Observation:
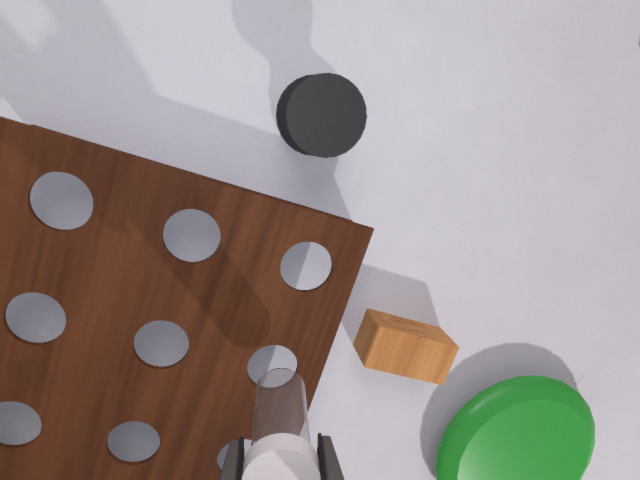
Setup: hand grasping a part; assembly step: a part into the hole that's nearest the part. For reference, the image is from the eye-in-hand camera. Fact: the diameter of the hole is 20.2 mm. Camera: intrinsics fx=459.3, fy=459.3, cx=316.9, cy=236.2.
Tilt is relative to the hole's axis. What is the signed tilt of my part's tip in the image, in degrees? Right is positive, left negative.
5.4°
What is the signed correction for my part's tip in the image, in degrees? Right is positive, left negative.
-5.4°
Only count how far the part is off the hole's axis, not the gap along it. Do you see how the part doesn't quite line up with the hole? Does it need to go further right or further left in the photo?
It needs to go further left.
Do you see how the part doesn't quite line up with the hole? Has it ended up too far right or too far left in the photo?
It's ended up too far right.
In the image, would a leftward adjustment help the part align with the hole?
Yes
